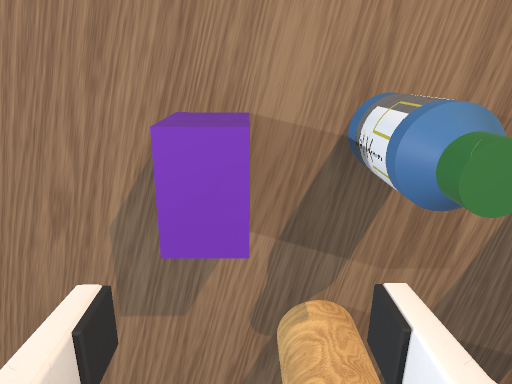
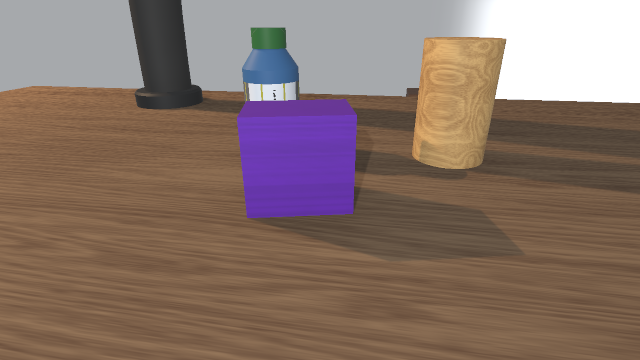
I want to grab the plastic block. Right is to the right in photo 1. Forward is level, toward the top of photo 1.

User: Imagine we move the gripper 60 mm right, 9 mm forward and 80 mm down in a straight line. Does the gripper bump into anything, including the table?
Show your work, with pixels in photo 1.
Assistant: Path of the gripper's tip: (244, 313) to (373, 183)
Height above the table: 140 mm to 60 mm
After 61 mm, a finger hits the bottle at (467, 207).
Answer: Yes
